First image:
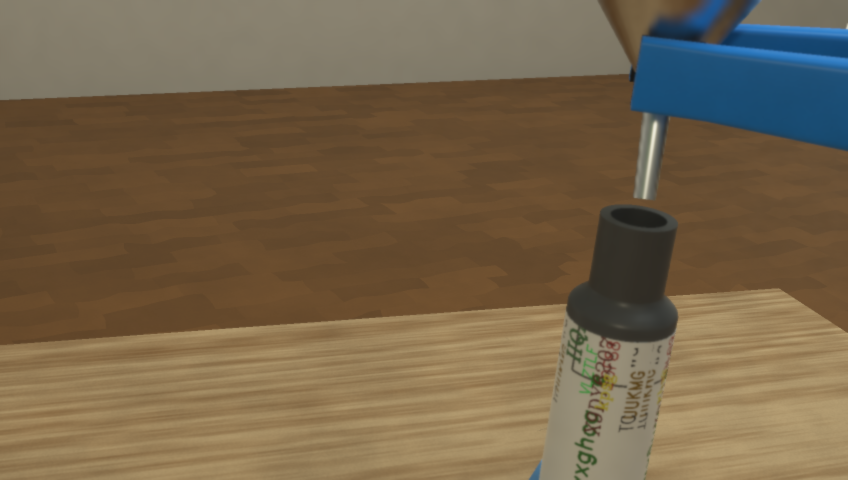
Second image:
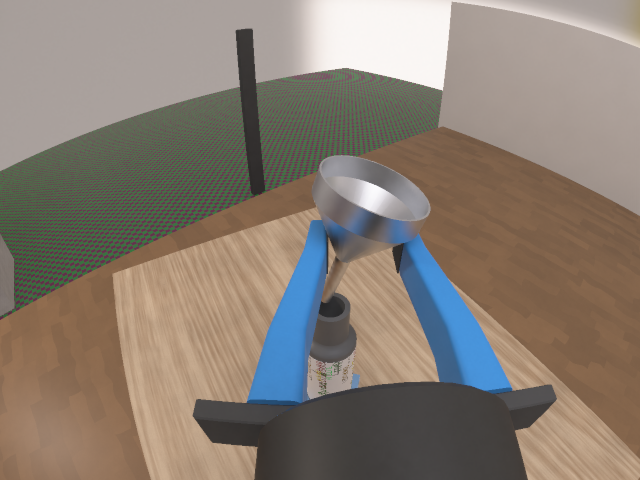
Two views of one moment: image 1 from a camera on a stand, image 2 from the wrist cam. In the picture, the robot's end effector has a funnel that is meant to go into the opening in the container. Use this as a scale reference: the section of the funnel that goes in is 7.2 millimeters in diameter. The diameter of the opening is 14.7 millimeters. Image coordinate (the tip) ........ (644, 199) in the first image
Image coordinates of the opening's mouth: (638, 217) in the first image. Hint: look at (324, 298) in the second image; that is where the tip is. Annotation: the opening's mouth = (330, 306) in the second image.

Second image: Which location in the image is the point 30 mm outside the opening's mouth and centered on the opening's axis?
(331, 260)
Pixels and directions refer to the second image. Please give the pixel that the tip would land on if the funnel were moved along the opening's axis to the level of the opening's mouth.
(324, 306)
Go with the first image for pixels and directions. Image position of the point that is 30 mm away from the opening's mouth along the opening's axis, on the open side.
(659, 104)
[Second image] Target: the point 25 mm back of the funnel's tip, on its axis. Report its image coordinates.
(342, 260)
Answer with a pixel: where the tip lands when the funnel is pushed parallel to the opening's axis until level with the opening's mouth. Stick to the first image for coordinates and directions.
(640, 221)
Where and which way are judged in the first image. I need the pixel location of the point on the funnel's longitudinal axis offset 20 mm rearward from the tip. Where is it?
(655, 120)
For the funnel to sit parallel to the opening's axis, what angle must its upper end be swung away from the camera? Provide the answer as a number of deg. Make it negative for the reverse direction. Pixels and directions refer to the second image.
-1
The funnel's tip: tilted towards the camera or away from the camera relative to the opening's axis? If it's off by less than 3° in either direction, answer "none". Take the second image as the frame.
none
